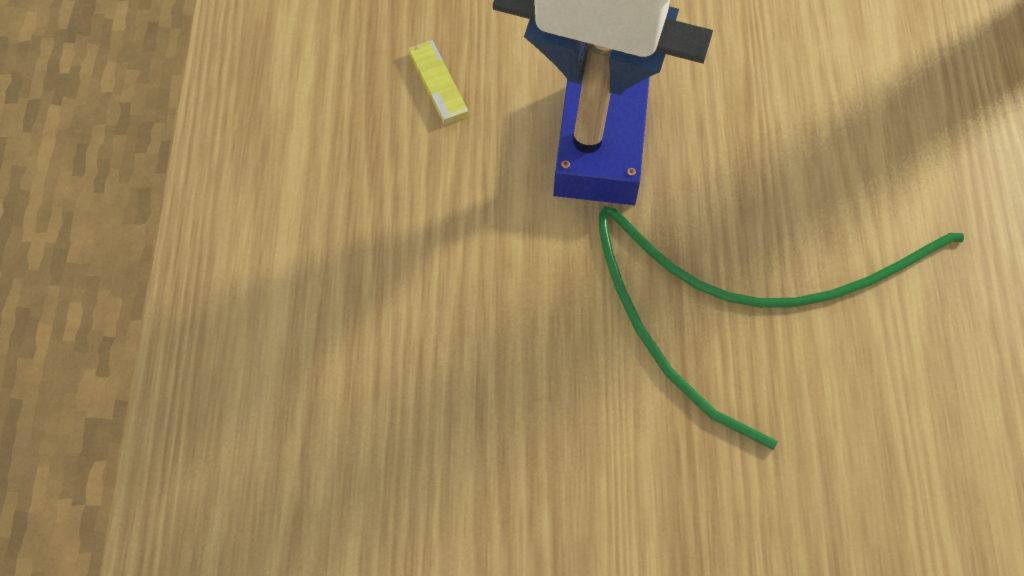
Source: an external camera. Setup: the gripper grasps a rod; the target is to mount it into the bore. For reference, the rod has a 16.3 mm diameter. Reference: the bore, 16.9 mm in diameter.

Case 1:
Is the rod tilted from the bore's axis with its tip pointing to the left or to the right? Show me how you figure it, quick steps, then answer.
Tip at (587, 137)
50 mm back along its center line: (599, 68)
If it were straight, that would be at (594, 85)
The difference has a component of 3.8 px to the right
At about 1.87 px/mm, that's 3.8 / 1.87 = 2.0 mm
Its upper end leans asin(2.0 / 50) = 2° that way, so its tip points to the left
Answer: left
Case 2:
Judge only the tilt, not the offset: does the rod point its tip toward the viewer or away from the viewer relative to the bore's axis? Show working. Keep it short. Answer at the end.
Tip at (587, 137)
50 mm back along its center line: (599, 68)
If it were straight, that would be at (594, 85)
The difference has a component of 19.0 px away from the viewer
At about 1.52 px/mm, that's 19.0 / 1.52 = 12.5 mm
Its upper end leans asin(12.5 / 50) = 14° that way, so its tip points toward the viewer
Answer: toward
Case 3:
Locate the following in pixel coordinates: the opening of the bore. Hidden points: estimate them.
(587, 140)
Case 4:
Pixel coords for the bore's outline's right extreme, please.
(602, 142)
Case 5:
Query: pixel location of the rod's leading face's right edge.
(598, 139)
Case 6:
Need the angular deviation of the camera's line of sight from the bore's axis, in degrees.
34
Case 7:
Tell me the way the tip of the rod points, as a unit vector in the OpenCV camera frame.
[-0.08, 0.64, 0.76]
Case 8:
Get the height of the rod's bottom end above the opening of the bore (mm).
2.7
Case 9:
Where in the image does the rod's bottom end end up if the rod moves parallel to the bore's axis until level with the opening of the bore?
(587, 140)
